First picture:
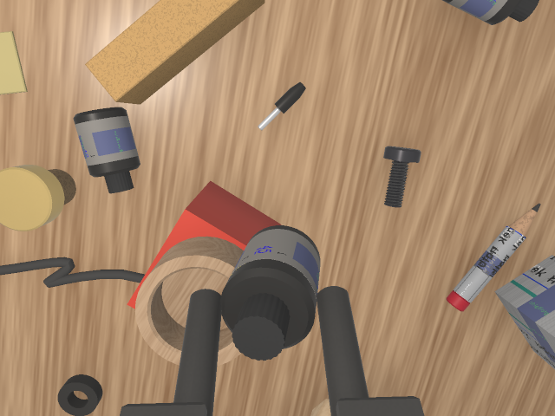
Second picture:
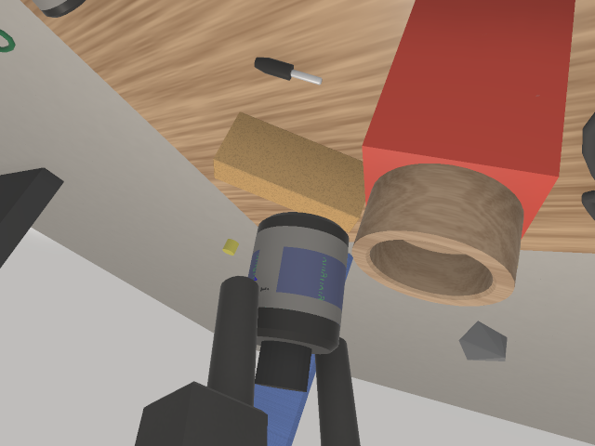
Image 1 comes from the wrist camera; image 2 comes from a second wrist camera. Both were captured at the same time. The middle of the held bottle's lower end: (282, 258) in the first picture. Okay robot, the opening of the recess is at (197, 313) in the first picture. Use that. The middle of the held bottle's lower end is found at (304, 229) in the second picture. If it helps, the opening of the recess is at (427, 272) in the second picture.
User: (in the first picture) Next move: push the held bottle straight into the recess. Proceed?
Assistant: Not yet. Swing the held bottle's tail end 9° right and 8° towards the camera, pivoting on its leading end. Move the held bottle 31 mm left and 32 mm away from the camera. Then slide it straight in.
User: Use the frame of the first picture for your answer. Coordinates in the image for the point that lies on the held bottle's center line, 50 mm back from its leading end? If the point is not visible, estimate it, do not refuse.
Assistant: (258, 337)
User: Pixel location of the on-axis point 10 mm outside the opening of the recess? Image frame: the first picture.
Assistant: (193, 326)
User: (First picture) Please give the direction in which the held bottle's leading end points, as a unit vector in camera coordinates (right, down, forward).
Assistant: [0.16, -0.33, 0.93]
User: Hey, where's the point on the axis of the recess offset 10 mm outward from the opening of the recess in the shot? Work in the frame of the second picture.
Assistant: (420, 298)
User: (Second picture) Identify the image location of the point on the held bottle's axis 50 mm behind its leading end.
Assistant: (280, 385)
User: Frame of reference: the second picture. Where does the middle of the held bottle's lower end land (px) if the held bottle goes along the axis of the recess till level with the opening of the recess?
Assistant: (307, 222)
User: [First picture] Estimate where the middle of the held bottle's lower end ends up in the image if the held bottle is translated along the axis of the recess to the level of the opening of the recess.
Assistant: (282, 255)
